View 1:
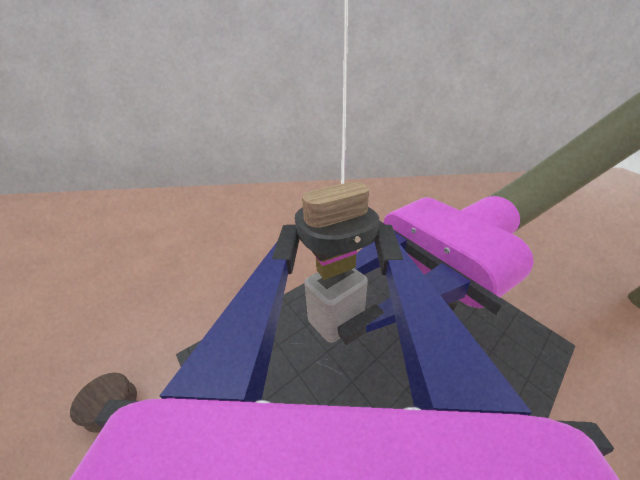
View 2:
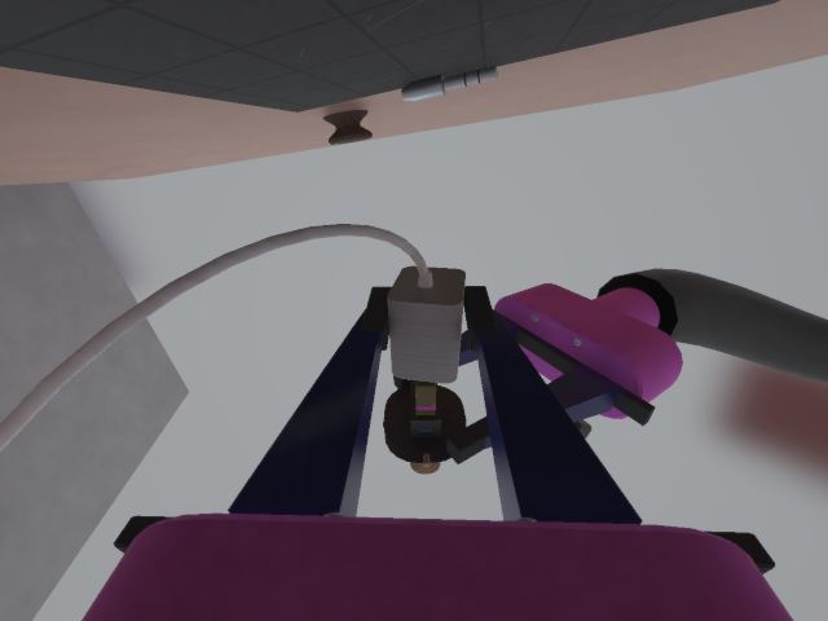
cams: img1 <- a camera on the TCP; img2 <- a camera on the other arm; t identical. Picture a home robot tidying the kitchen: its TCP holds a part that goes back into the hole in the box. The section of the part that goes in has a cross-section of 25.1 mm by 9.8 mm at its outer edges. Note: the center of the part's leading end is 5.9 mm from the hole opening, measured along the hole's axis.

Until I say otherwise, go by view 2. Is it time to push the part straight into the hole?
Not yet. Twist the part 11° anticlockwise, as seen from its rear end. Then push it straight in.
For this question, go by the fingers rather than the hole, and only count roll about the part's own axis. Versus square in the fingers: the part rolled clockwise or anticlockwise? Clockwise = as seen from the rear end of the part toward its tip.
Anticlockwise
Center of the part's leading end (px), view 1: (336, 269)
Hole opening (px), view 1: (336, 276)
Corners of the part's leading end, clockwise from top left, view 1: (317, 271), (347, 260), (354, 268), (323, 280)
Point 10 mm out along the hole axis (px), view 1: (336, 265)
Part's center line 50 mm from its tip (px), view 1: (336, 203)
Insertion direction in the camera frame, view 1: [0.04, 0.82, 0.57]
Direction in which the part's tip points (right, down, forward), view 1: [0.04, 0.82, 0.57]
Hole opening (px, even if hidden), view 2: (424, 360)
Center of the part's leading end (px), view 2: (424, 369)
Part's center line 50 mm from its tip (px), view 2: (424, 435)
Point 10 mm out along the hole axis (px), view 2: (424, 375)
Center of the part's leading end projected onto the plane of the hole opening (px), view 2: (425, 360)
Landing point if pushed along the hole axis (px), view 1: (336, 276)
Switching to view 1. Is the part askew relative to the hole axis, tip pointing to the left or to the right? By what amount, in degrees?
0°
